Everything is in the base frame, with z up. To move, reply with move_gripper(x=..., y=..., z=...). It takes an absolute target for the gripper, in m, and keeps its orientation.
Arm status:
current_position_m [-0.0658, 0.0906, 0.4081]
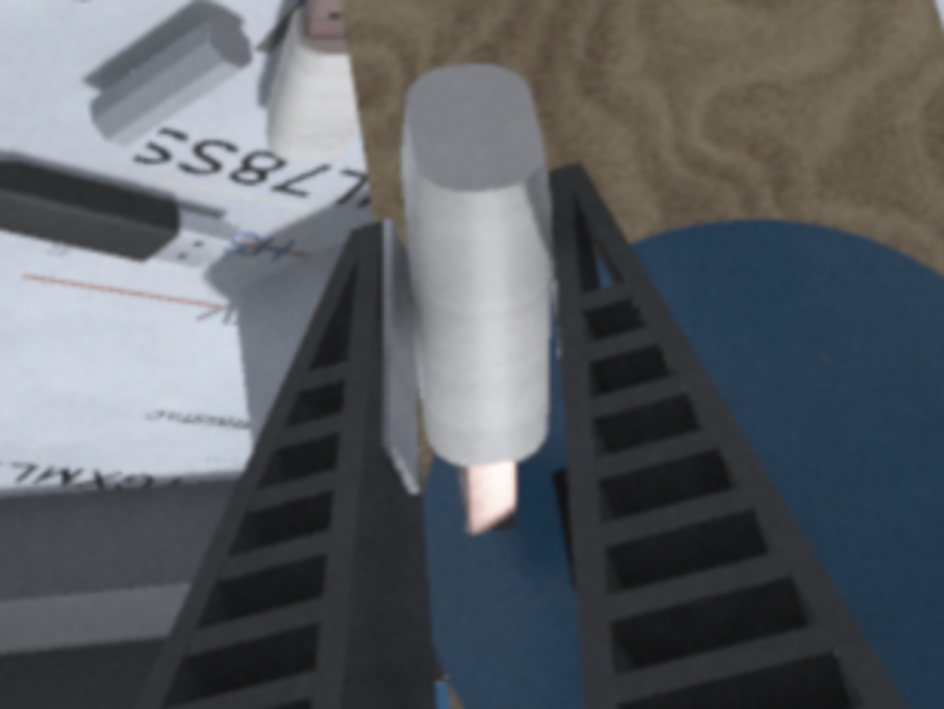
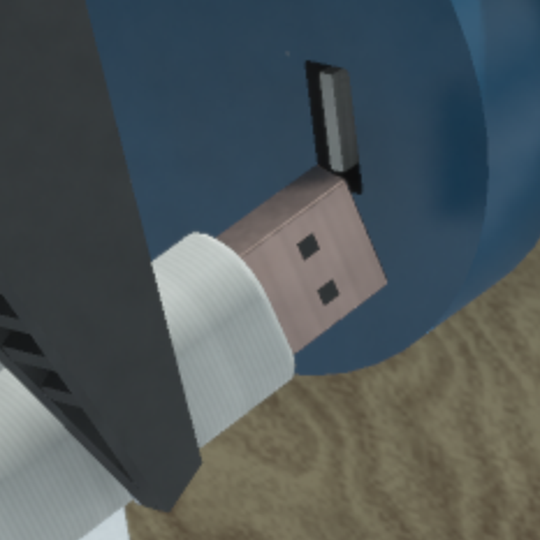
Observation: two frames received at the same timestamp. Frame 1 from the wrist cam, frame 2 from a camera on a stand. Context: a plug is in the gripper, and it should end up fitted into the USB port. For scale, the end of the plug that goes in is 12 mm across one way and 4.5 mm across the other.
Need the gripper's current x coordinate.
-0.0658 m
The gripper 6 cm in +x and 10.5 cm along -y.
move_gripper(x=-0.0058, y=-0.0144, z=0.4081)
